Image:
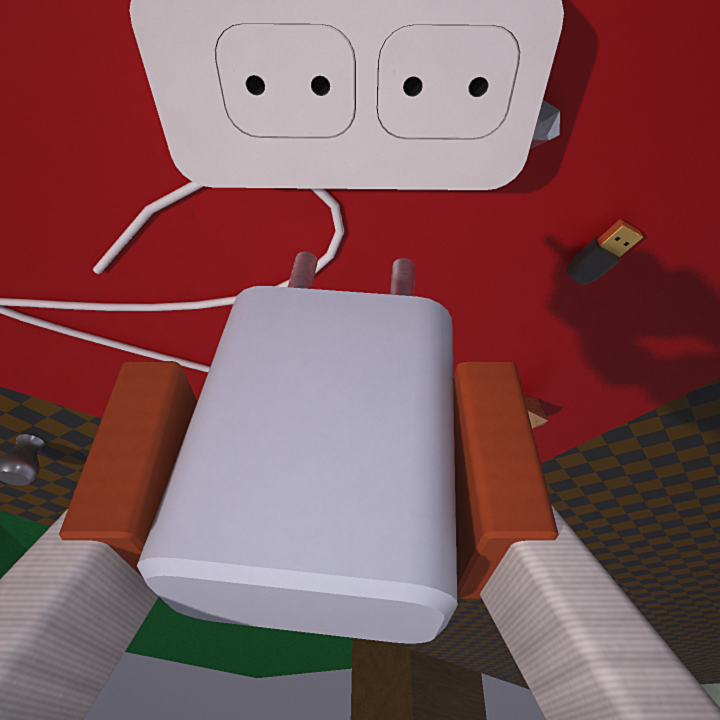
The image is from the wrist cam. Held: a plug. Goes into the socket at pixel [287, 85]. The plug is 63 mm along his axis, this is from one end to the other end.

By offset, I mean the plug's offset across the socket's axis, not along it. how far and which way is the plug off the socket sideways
21.0 mm right
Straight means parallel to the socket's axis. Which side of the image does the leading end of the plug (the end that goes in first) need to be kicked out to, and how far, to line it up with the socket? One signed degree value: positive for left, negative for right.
5°
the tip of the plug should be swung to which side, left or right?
left
